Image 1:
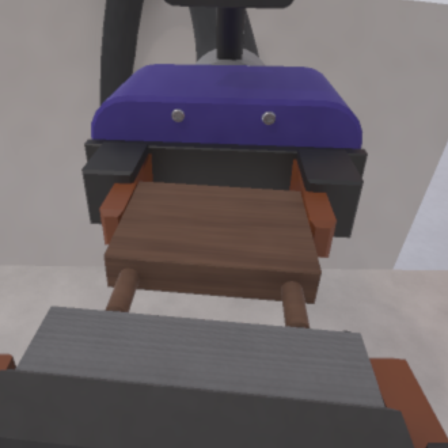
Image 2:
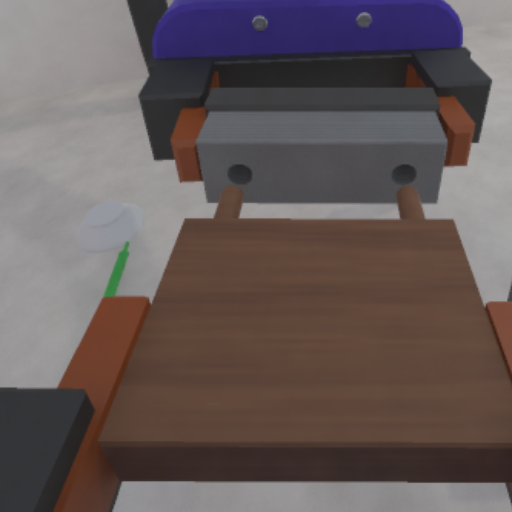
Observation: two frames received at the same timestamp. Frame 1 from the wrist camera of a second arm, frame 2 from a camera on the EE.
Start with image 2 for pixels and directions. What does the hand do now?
It's lined up and straight, so guide it straight in.
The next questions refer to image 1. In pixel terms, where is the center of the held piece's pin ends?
[205, 324]
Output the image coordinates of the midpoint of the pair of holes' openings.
[200, 350]
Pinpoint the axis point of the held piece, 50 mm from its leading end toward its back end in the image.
[217, 206]
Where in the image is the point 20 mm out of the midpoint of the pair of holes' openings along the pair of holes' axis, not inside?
[207, 283]
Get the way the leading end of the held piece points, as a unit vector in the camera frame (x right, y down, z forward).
[-0.10, 0.50, -0.86]
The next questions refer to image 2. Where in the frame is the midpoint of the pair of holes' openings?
[321, 174]
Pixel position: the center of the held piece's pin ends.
[319, 193]
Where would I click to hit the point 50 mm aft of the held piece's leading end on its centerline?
[315, 424]
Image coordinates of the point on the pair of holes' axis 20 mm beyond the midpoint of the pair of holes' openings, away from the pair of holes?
[321, 232]
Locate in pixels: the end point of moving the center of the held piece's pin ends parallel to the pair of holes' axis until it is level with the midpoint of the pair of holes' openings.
[320, 175]
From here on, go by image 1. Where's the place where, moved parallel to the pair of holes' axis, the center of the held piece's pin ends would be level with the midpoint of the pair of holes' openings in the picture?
[202, 351]
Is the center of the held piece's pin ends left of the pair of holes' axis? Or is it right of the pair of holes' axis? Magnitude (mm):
right, 0.4 mm
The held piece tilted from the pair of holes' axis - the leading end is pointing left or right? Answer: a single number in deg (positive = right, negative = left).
0
